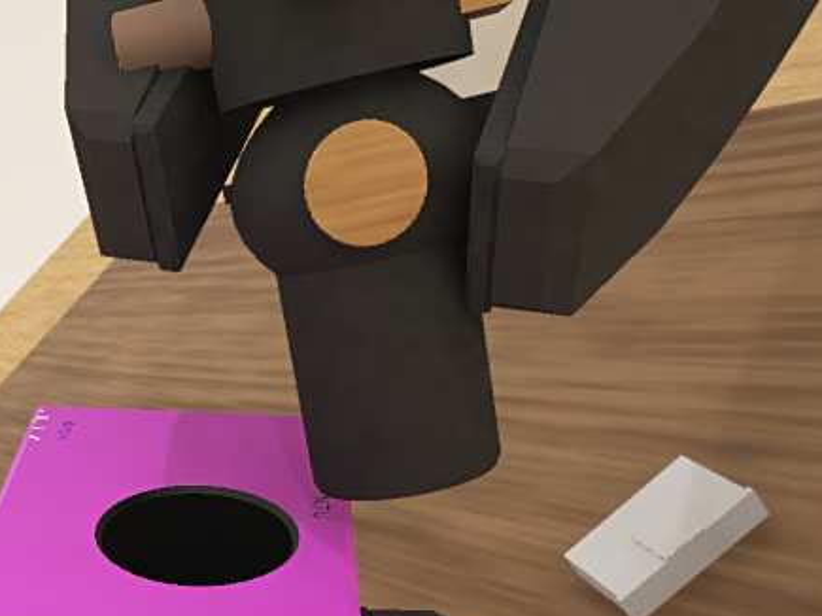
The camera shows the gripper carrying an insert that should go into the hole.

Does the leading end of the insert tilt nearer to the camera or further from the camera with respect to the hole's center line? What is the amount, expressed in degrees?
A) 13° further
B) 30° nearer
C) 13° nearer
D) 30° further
C

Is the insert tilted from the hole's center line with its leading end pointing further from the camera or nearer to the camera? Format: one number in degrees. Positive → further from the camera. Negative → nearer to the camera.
-13

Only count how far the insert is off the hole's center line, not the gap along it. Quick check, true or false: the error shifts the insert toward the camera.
False

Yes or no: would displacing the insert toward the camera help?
Yes

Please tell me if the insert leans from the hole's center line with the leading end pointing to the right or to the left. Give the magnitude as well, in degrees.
Right, 14°

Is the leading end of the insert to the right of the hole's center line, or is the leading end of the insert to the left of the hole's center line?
Right

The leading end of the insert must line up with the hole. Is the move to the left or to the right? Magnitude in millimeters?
Left, 16.4 mm
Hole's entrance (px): [196, 532]
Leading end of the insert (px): [407, 473]
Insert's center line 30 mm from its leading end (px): [343, 80]
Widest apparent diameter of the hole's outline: 191 px
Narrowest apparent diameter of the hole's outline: 94 px
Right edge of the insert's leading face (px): [496, 457]
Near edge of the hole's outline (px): [186, 582]
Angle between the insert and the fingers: 59°
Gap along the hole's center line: 4.9 mm
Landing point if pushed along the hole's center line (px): [400, 526]
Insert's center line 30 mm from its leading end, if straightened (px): [455, 75]
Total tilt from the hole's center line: 19°
